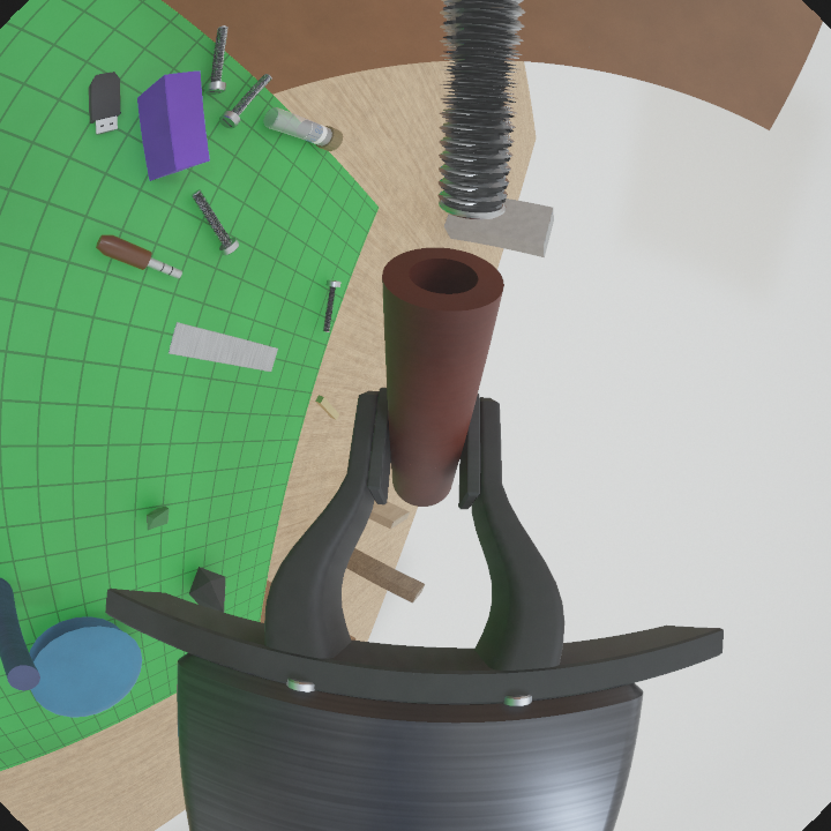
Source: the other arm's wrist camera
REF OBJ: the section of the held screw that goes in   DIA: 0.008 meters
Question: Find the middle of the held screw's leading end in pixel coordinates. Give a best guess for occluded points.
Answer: (471, 207)

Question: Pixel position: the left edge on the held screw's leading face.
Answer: (438, 205)

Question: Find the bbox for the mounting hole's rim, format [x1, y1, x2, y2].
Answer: [409, 258, 478, 294]

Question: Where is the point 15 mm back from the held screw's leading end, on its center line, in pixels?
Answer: (479, 83)

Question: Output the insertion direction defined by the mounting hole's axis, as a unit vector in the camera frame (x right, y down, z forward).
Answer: [-0.03, 0.58, 0.81]

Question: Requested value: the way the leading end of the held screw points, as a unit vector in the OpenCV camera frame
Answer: [0.01, 0.57, 0.82]

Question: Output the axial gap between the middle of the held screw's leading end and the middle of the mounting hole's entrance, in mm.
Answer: 8

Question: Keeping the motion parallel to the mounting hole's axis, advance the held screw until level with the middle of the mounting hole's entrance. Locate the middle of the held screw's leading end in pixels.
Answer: (464, 265)

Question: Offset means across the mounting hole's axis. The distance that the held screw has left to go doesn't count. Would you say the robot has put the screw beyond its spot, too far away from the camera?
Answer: Yes

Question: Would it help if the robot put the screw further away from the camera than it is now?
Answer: No

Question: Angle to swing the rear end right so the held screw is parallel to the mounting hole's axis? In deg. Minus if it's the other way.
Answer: 2

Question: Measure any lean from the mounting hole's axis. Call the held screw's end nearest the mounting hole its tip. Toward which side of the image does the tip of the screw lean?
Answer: Right

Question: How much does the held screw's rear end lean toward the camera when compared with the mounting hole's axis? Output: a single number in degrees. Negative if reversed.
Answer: 1
